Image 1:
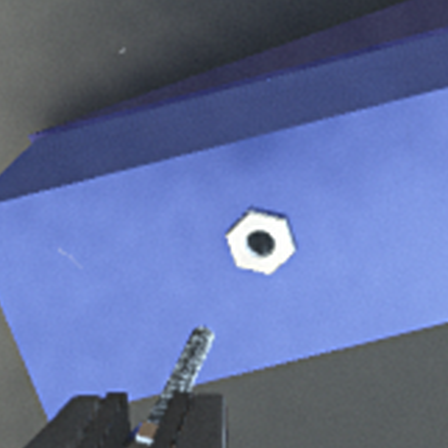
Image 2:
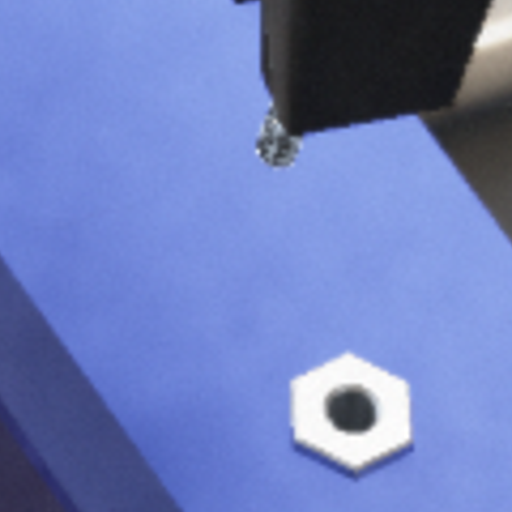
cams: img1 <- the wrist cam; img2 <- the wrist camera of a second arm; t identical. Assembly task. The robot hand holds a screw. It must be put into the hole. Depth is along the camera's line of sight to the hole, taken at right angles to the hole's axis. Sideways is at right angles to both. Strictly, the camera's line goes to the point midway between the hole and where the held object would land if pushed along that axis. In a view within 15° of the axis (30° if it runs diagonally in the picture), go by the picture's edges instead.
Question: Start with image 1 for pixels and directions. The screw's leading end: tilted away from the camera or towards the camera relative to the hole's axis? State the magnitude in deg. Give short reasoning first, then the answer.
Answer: Leading end at x=203, y=334
10 mm back along its center line: x=175, y=391
If it were straight, that would be at x=184, y=382
The difference has a component of 12.6 px away from the camera
At about 7.47 px/mm, that's 12.6 / 7.47 = 1.7 mm
Its tail end leans asin(1.7 / 10) = 10° that way, so its leading end points towards the camera
Final answer: towards, 10°
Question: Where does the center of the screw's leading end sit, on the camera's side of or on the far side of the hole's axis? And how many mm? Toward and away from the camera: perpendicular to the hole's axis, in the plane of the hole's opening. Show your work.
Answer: Image 1: leading end at x=203, y=334, hole at x=260, y=244
Image 2: leading end at x=275, y=151, hole at x=352, y=409
Let g be the gap along the axis, d the offset away from image 1's camera, and s the offset to the right in image 1
s ≈ -2.9 mm
In image 1 it looks 12.6 mm out along the axis: 0.48 g + 0.88 d + 0.01 s = 12.6
In image 2 it looks -7.4 mm across the axis (right is positive): 1.0 d - 0.04 s = -7.4
Solving: g = 40.1 mm, d = -7.5 mm
Final answer: camera's side, 7.5 mm
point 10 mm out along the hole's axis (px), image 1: x=248, y=274
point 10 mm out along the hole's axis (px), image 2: x=359, y=349
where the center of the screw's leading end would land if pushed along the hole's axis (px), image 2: x=263, y=427
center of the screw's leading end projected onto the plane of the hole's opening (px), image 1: x=258, y=199
